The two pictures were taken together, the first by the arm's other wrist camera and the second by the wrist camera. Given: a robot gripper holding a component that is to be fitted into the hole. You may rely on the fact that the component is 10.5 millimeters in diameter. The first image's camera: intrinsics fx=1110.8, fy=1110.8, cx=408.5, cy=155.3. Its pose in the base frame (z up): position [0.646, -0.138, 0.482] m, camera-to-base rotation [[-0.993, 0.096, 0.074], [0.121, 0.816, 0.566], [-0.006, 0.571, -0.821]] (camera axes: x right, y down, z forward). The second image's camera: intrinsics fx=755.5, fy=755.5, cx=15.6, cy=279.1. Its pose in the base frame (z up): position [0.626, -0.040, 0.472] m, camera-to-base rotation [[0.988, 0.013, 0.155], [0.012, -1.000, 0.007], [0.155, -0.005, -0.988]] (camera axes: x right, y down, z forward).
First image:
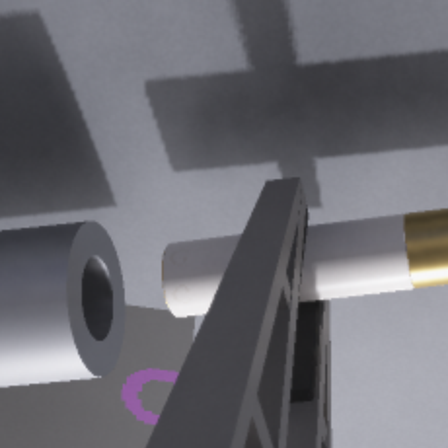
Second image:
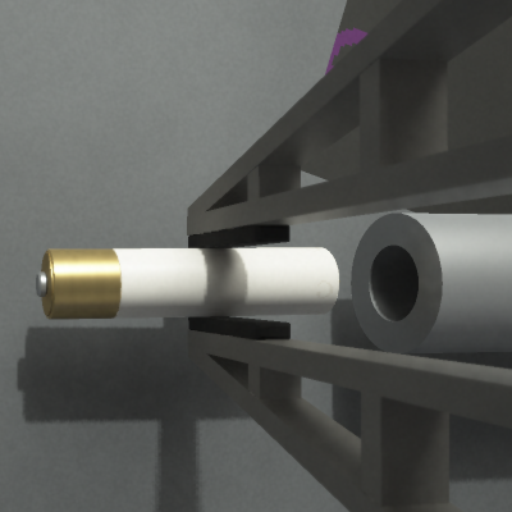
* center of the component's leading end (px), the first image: [172, 280]
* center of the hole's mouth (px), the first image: [97, 298]
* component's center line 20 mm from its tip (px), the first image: [311, 262]
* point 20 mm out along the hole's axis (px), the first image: [237, 284]
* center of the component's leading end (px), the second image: [322, 281]
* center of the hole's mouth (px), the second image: [392, 283]
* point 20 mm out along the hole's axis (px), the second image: [272, 283]
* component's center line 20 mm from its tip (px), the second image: [200, 282]
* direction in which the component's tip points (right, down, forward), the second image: [0.99, -0.01, 0.13]
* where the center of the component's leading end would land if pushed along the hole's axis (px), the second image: [381, 280]
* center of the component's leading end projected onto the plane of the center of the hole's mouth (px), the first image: [103, 287]
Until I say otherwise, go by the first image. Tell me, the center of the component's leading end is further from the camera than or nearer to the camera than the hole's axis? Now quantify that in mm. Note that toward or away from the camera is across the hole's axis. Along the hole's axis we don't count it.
2 mm further
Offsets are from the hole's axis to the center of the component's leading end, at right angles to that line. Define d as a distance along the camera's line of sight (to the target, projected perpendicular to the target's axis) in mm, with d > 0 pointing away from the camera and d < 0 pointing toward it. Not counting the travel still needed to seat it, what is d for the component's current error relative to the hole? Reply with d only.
2
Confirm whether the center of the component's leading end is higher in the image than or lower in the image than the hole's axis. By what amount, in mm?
2 mm higher
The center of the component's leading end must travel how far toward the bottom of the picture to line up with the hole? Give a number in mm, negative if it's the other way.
2
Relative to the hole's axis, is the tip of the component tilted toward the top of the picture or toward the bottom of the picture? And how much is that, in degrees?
1° down
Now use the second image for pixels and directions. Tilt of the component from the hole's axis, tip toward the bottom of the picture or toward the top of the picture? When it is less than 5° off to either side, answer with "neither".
neither
